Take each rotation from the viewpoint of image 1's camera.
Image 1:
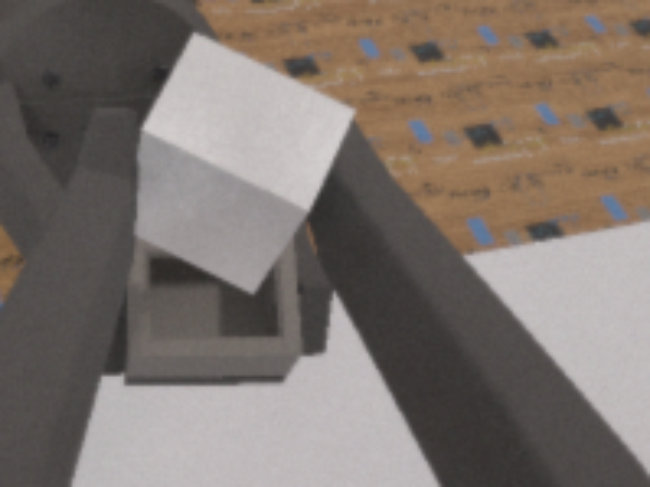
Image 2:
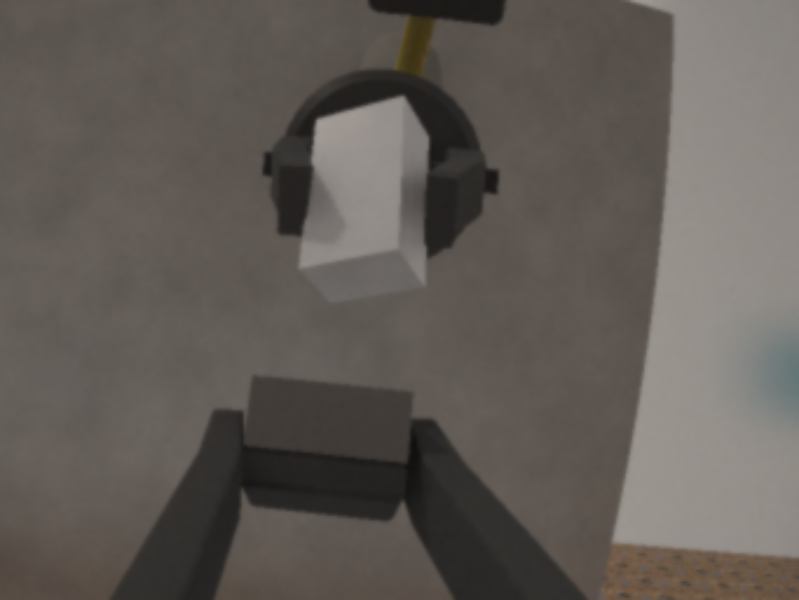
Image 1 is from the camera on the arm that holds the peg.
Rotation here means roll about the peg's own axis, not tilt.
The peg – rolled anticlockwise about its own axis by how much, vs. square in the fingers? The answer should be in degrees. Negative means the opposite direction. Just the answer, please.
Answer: -25

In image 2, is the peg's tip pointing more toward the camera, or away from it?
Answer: Toward

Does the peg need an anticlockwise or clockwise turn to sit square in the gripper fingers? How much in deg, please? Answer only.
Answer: Anticlockwise, 25 degrees
